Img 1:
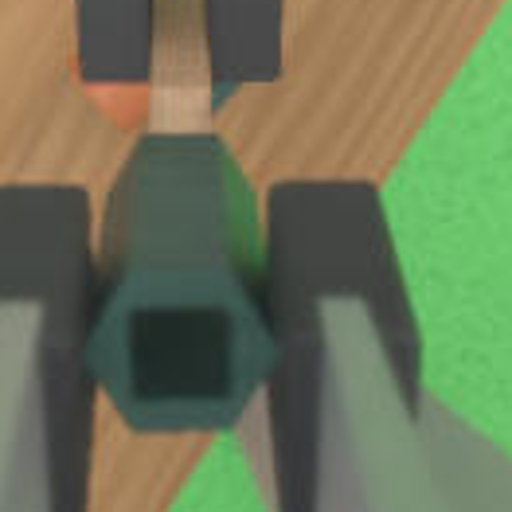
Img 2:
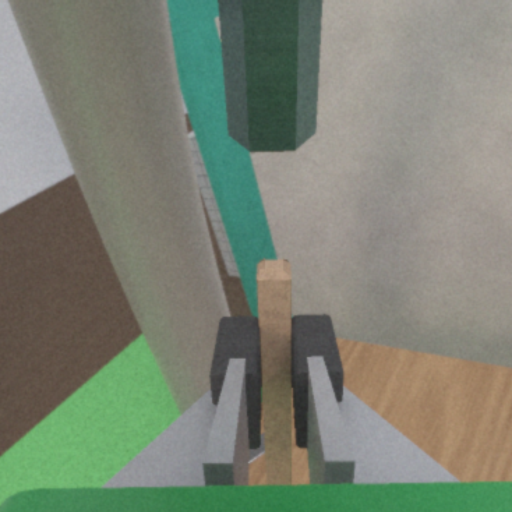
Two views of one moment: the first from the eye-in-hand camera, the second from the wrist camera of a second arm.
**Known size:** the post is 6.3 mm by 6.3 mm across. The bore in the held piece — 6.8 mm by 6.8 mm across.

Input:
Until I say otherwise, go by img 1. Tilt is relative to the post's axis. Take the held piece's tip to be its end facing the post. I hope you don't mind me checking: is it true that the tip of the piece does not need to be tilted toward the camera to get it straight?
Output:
No
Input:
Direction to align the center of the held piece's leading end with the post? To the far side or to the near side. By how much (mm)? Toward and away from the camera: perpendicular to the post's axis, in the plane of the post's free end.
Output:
Far side, 4.2 mm
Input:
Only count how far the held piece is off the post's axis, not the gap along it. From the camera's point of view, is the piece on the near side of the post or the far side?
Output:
The near side.
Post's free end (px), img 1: [181, 122]
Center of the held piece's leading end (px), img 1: [181, 194]
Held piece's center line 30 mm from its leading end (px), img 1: [180, 342]
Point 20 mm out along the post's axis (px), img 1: [183, 215]
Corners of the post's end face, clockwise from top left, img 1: [155, 100], [206, 99], [206, 144], [156, 145]
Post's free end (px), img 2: [273, 264]
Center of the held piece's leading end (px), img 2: [272, 136]
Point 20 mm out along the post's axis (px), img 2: [271, 153]
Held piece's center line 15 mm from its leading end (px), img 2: [270, 20]
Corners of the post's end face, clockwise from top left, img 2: [260, 258], [287, 257], [288, 270], [259, 271]
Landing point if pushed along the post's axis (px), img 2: [275, 275]
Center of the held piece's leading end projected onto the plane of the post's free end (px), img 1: [178, 84]
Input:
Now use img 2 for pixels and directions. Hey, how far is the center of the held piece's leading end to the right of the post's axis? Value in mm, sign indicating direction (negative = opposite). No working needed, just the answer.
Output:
0.2
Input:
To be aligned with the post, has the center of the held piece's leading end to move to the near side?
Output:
No
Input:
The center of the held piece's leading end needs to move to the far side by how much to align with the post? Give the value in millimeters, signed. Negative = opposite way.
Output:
4.2
